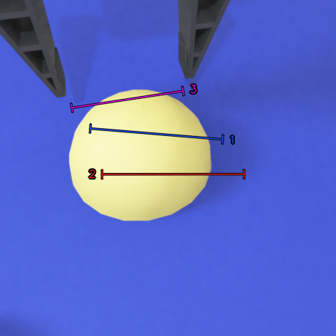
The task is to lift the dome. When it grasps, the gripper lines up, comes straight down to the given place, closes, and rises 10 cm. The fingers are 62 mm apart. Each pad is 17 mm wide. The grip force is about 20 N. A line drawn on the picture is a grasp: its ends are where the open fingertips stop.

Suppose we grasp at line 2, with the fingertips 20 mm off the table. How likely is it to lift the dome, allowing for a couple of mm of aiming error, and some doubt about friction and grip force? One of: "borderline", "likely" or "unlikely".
unlikely
